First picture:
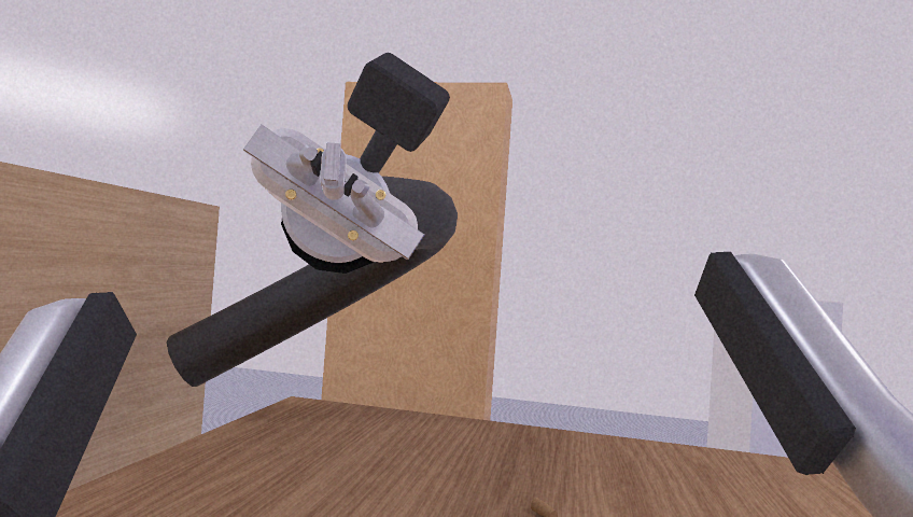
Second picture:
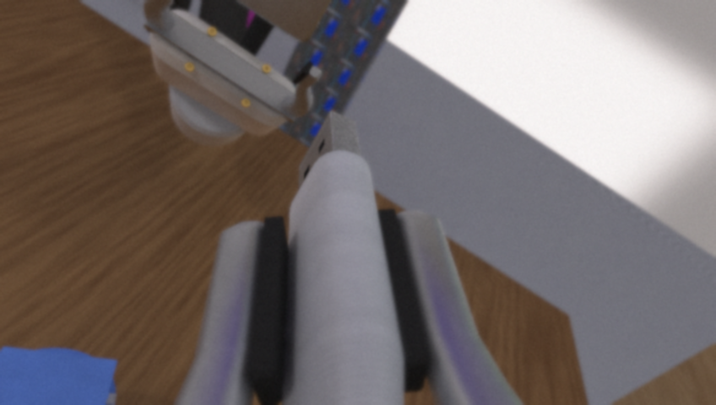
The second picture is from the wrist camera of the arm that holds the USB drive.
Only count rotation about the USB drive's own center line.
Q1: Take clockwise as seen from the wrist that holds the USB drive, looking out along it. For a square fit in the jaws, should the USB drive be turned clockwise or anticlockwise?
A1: anticlockwise
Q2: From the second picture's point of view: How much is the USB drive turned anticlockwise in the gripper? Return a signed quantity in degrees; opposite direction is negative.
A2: -29
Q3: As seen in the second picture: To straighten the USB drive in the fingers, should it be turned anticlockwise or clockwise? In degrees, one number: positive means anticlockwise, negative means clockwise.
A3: 29
